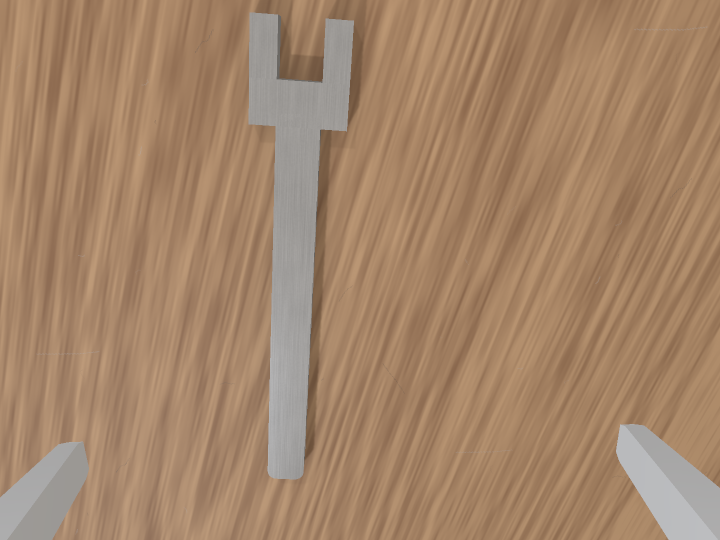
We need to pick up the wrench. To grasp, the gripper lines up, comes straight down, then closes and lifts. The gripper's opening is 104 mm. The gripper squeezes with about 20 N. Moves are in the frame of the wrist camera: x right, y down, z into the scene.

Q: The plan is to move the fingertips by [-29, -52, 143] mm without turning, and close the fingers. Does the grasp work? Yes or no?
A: Yes

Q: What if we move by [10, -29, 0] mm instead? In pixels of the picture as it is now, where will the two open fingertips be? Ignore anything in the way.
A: [137, 307] and [668, 292]

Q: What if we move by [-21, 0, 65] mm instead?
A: [118, 387] and [457, 377]

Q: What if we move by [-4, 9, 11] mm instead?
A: [88, 480] and [575, 464]

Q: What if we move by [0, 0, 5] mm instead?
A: [96, 448] and [608, 431]

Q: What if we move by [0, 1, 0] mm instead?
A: [86, 460] and [618, 443]

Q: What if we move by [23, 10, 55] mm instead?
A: [253, 429] and [612, 418]
